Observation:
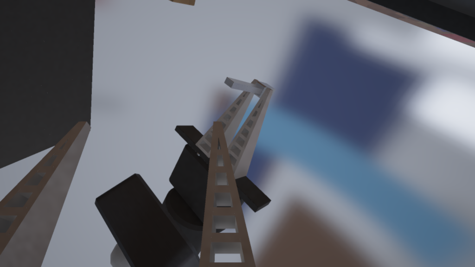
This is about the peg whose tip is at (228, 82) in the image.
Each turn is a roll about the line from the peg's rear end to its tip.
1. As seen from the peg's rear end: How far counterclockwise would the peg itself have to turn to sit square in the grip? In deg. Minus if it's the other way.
0
